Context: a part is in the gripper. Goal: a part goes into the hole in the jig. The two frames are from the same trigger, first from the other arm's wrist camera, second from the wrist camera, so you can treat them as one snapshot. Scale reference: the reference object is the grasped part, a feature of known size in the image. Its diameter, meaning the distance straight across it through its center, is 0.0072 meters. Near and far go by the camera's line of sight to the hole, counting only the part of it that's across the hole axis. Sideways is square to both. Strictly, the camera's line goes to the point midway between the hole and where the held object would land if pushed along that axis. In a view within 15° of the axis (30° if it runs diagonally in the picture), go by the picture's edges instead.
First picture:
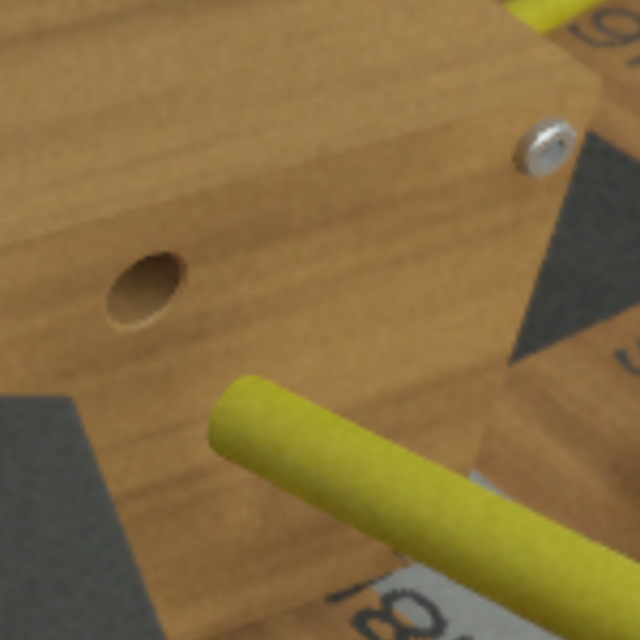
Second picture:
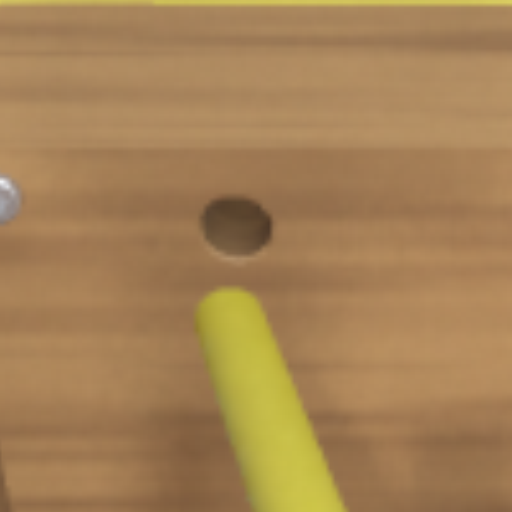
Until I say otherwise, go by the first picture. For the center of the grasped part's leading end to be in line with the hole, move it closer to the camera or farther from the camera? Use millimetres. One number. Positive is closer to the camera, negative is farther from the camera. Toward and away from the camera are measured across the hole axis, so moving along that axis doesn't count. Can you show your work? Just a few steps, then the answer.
The first picture: tip at [237, 415], hole at [146, 292]
The second picture: tip at [229, 320], hole at [236, 229]
Let g be the gap along the axis, d the offset away from the first picture's camera, and s the offset to the right in the first picture
s ≈ -1.5 mm
In the first picture it looks 12.2 mm out along the axis: 0.8 g + 0.6 d = 12.2
In the second picture it looks 0.7 mm across the axis (right is positive): 0.78 d + 0.63 s = 0.7
Solving: g = 13.7 mm, d = 2.1 mm
Answer: 2.1
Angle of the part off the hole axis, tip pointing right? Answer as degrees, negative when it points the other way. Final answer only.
-17
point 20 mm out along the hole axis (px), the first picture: [289, 442]
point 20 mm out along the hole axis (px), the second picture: [219, 334]
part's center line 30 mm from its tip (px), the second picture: [276, 451]
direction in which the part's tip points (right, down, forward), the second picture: [-0.28, -0.48, 0.83]
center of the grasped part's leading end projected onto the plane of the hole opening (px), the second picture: [239, 250]
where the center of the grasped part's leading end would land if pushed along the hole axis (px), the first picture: [143, 315]
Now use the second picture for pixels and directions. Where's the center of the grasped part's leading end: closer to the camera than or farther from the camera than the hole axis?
farther
